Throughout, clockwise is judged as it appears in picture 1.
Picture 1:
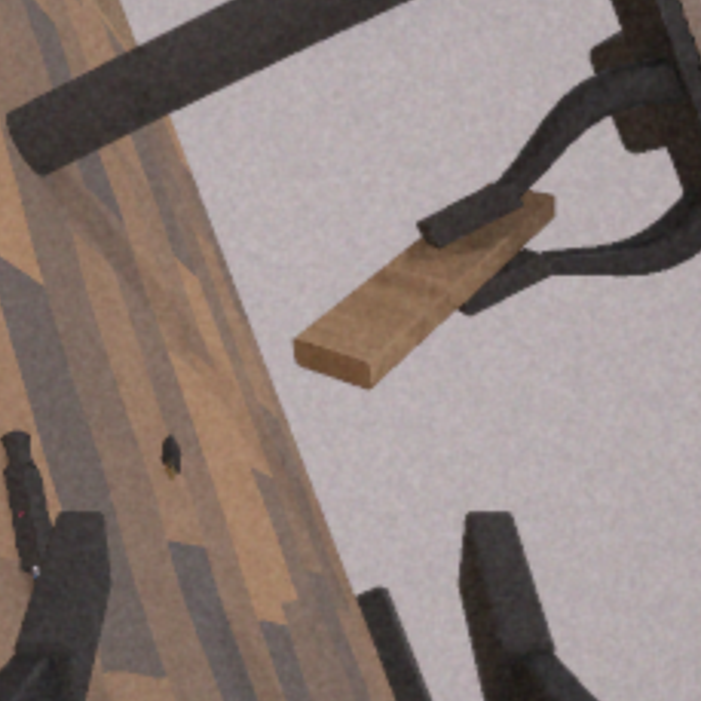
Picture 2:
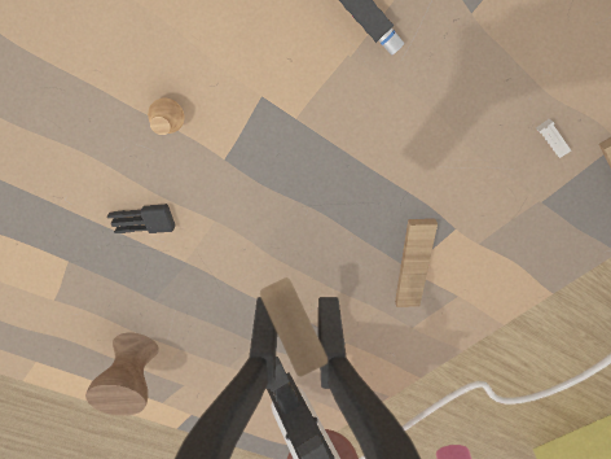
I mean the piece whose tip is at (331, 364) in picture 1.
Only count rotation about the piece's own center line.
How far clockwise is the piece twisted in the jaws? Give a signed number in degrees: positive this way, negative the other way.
26
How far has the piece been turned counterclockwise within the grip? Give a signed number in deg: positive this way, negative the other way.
-26
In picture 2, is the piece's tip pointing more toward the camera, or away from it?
Away
